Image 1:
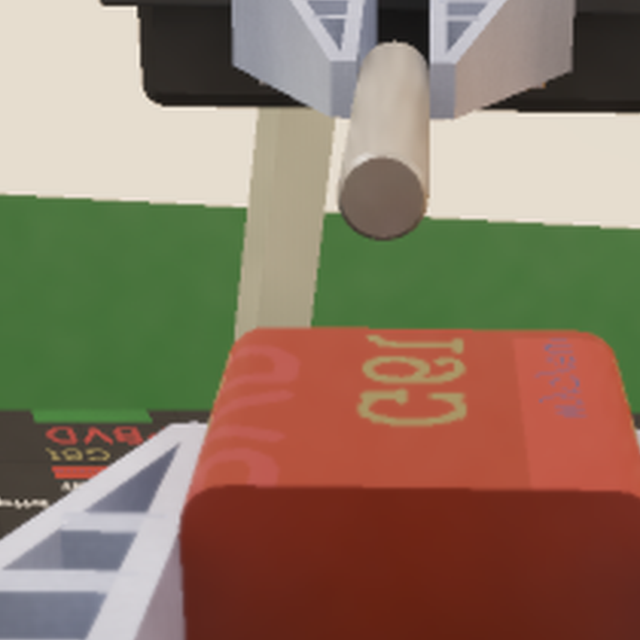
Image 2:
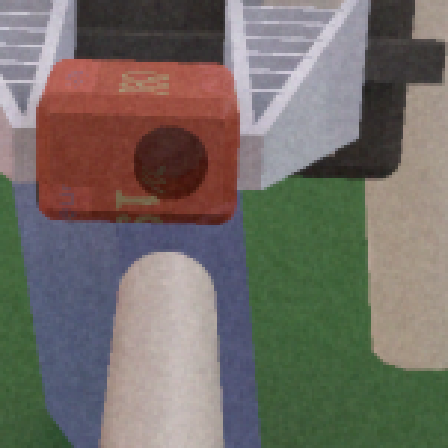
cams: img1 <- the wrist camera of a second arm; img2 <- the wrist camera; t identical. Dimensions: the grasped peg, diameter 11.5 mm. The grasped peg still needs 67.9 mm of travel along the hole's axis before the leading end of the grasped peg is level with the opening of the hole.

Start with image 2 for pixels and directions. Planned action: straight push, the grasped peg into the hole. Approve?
Yes. It's lined up and straight, so guide it straight in.
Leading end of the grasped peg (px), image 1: [382, 197]
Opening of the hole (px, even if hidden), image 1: [361, 424]
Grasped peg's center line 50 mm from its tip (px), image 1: [391, 104]
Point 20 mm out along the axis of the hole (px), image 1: [369, 340]
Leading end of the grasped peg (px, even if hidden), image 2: [166, 297]
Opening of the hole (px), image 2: [170, 163]
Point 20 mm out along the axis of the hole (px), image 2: [169, 195]
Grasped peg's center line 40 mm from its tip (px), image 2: [162, 429]
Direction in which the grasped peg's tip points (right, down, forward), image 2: [0.00, -0.44, 0.90]
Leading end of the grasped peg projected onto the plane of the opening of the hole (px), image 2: [170, 161]
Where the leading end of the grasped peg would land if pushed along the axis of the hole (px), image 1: [360, 421]
